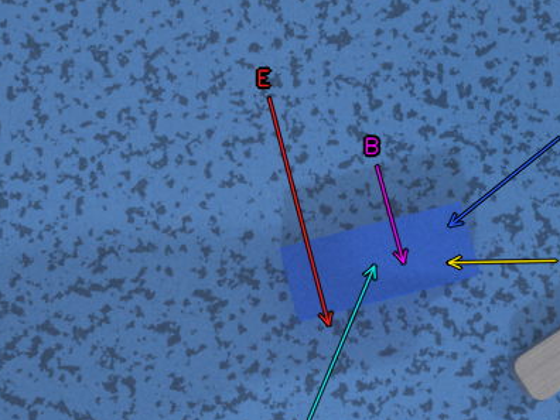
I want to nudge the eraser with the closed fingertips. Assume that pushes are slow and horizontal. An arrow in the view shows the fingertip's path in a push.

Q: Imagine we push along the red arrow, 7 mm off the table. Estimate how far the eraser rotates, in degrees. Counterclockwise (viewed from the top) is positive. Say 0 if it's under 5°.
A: 47
